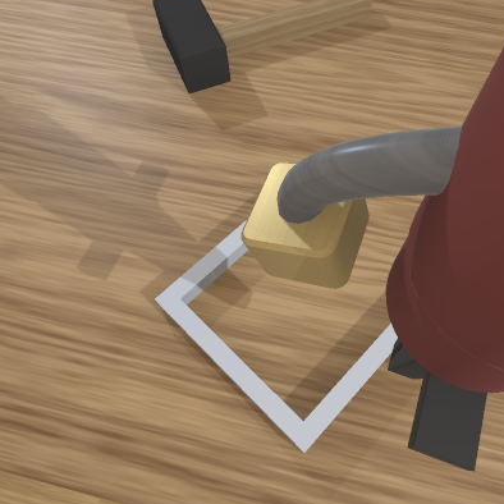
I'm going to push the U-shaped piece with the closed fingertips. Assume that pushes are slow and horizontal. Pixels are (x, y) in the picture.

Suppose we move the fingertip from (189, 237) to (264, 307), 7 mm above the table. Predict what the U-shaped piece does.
It slides along with almost no turn.
